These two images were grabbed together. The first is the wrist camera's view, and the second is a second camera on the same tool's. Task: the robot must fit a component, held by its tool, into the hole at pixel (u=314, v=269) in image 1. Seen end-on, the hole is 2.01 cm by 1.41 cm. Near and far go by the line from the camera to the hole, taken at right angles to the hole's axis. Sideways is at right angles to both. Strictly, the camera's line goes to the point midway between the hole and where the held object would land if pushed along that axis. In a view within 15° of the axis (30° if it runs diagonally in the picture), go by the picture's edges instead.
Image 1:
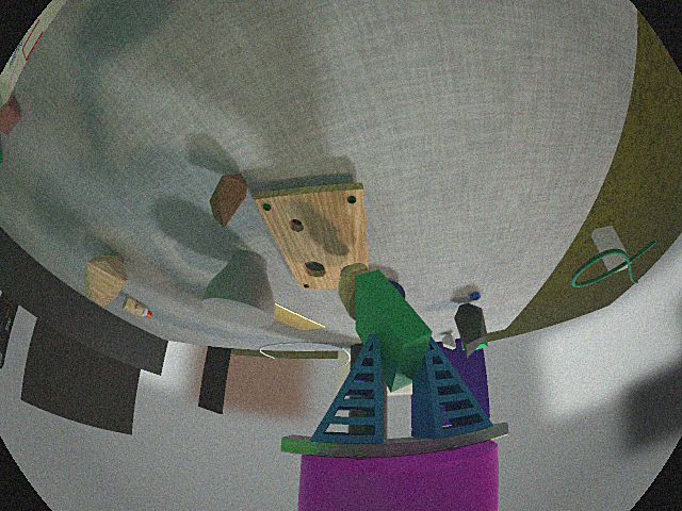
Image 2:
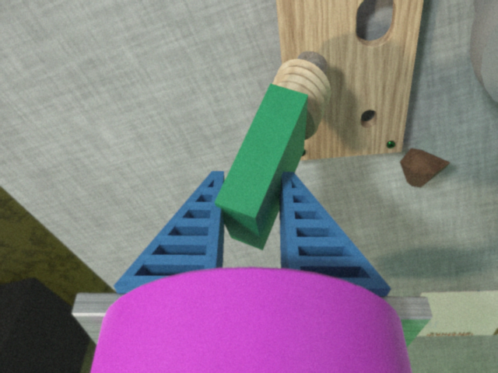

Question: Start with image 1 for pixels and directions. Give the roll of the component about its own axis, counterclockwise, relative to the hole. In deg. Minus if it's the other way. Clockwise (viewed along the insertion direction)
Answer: -8
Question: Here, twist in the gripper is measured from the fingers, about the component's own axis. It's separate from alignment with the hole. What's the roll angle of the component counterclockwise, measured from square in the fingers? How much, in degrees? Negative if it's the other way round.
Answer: +5
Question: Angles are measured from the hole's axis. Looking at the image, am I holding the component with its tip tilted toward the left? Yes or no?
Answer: Yes
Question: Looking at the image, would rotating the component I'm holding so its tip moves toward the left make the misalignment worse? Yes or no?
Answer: Yes
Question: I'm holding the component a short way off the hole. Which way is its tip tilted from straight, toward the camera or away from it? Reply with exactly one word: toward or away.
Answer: away
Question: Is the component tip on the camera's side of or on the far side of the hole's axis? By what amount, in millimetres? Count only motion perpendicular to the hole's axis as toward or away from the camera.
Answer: 13.8 mm to the camera's side
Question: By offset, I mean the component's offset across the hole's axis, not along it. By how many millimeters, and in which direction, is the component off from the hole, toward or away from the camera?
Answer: 13.8 mm toward the camera
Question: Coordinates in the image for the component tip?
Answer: (348, 276)
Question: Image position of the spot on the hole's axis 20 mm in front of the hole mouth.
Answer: (311, 296)
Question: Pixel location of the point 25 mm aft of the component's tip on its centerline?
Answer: (366, 302)
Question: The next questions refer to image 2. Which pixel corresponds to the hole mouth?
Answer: (375, 21)
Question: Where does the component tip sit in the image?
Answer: (312, 66)
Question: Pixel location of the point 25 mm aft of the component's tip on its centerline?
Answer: (289, 120)
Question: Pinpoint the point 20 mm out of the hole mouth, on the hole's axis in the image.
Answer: (386, 47)
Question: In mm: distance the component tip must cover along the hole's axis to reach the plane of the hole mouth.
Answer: 11.1 mm
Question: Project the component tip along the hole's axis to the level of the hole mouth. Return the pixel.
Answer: (310, 52)
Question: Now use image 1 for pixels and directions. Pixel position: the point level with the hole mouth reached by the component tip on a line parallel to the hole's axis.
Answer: (349, 261)
